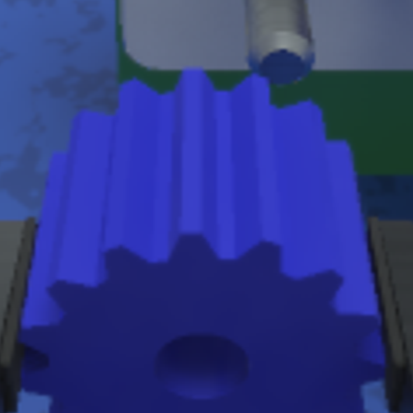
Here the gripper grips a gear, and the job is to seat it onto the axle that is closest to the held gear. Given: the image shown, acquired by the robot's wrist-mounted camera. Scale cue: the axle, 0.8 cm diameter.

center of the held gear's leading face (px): (201, 189)
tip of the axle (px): (281, 67)
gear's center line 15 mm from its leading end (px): (201, 332)
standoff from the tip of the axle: 15.6 mm
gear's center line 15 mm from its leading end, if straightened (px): (201, 332)
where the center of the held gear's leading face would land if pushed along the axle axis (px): (201, 76)

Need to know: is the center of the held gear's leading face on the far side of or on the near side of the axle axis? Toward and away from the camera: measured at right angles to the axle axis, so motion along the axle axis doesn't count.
far side
